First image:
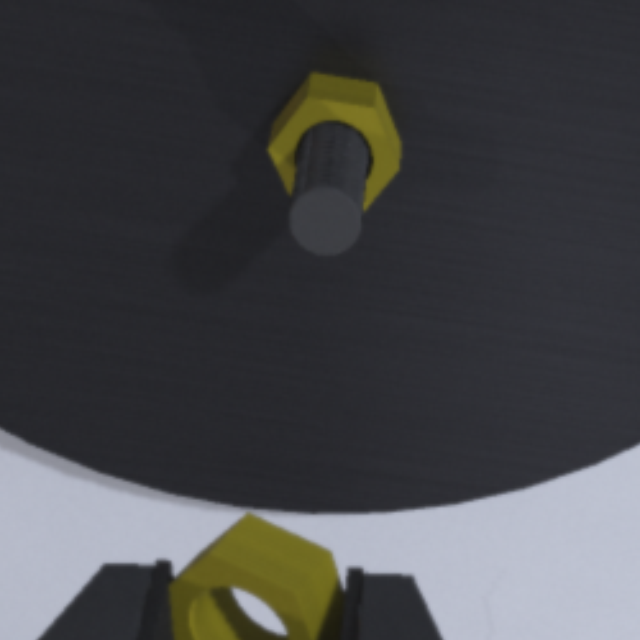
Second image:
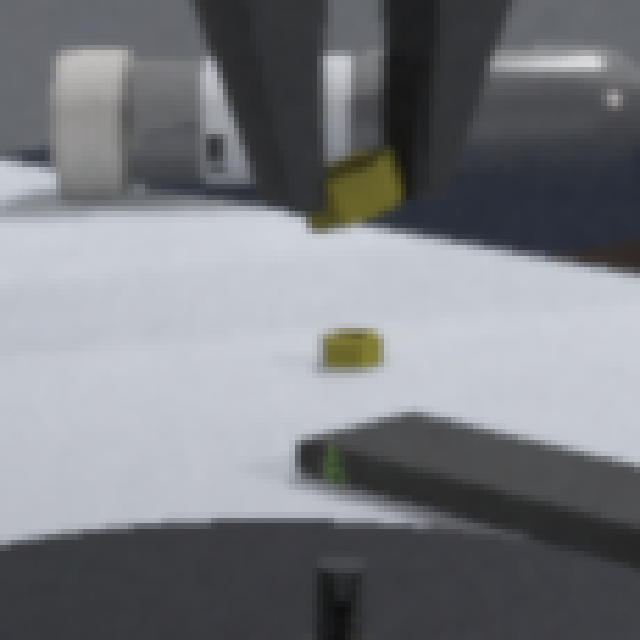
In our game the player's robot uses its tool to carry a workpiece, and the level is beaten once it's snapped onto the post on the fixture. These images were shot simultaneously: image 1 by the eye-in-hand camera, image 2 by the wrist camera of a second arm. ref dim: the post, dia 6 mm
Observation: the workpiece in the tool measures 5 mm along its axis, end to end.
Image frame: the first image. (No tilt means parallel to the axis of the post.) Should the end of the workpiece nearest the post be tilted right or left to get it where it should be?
left
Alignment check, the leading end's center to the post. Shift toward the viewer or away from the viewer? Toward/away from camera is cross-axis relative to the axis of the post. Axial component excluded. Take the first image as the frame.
toward
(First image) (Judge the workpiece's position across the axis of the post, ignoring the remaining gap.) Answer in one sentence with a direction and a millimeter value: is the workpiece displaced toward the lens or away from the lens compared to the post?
It is displaced 3 mm away from the lens.
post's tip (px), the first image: [324, 223]
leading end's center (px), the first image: [277, 589]
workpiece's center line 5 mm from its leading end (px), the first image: [239, 634]
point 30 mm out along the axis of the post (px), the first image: [290, 453]
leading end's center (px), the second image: [358, 212]
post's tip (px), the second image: [341, 562]
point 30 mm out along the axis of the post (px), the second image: [343, 297]
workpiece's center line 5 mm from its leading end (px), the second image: [341, 170]
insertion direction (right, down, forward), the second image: [0.07, 0.93, 0.35]
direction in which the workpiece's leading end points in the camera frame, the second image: [0.43, 0.85, 0.31]
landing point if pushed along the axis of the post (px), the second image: [354, 570]
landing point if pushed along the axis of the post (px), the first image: [324, 258]
